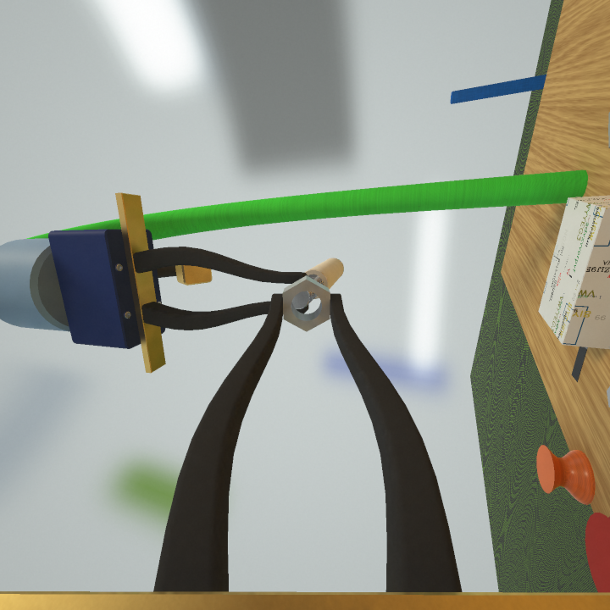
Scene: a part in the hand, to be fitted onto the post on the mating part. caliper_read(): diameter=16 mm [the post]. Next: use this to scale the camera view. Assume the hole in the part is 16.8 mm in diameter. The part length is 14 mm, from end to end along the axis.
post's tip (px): (297, 297)
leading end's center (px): (306, 300)
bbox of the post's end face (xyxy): [286, 285, 308, 308]
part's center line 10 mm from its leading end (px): (306, 304)
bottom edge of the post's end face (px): (297, 308)
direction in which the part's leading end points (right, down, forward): [0.00, -0.25, 0.97]
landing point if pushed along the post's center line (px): (308, 298)
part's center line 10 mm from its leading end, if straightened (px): (302, 304)
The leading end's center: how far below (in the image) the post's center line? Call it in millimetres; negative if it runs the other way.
0.5
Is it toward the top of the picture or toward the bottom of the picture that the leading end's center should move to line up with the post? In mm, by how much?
0.5 mm up
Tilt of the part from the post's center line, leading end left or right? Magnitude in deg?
14.3 degrees left
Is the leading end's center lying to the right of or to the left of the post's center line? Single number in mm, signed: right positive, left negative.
6.8
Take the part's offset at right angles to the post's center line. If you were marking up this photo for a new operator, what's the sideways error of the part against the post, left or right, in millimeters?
Right, 6.8 mm
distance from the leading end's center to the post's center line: 6.9 mm
